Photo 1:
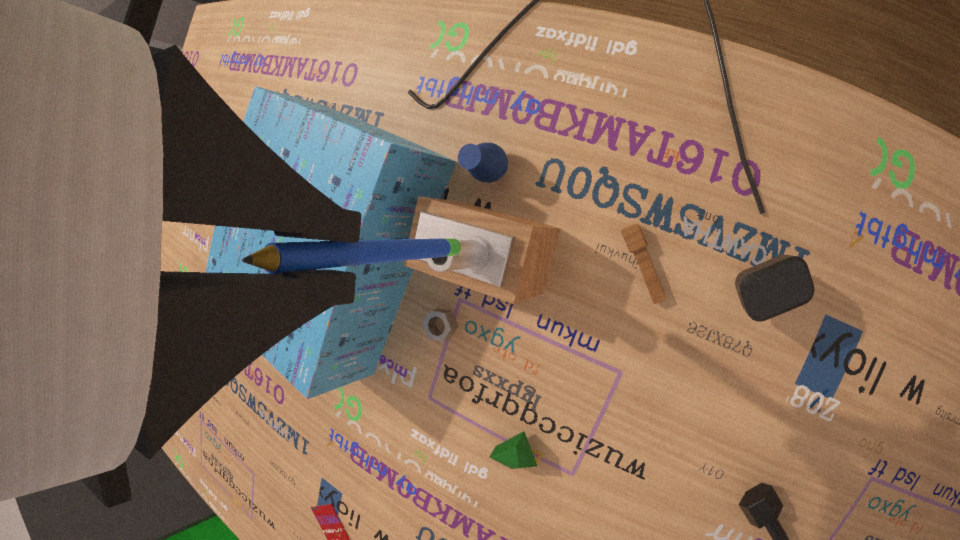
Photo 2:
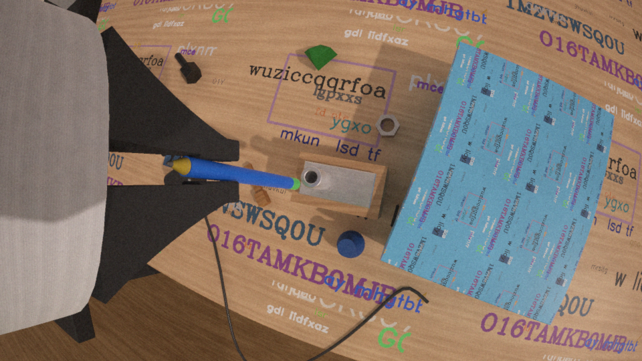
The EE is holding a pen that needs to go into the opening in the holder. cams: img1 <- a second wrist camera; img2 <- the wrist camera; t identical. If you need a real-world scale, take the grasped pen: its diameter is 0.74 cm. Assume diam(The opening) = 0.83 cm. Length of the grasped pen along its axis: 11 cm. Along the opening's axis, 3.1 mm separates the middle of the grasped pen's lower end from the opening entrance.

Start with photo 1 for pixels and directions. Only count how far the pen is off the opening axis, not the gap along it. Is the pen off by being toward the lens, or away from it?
Toward the lens, 9.9 mm.

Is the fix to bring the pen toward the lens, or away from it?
Away from the lens, 9.9 mm.

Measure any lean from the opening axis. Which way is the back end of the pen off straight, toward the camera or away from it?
Toward the camera, by 4.0°.

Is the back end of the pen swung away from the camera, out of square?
No

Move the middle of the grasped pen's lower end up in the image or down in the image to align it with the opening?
down

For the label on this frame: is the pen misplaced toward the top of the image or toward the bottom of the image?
Top
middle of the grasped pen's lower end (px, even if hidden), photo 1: [454, 247]
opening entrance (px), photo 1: [438, 256]
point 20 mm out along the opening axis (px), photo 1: [412, 257]
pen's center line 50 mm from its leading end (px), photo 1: [388, 250]
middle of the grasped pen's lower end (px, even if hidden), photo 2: [295, 184]
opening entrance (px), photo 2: [310, 177]
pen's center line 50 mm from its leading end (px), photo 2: [256, 177]
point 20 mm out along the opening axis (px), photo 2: [301, 174]
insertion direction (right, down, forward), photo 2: [0.25, 0.07, 0.97]
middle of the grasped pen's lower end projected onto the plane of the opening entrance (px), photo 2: [297, 184]
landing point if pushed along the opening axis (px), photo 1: [457, 246]

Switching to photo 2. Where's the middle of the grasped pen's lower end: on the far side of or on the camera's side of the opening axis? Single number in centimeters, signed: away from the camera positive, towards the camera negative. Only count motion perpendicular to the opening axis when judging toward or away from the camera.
0.80

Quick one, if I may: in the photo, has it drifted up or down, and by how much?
Down, 6.7 mm

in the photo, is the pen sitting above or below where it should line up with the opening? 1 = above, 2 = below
2
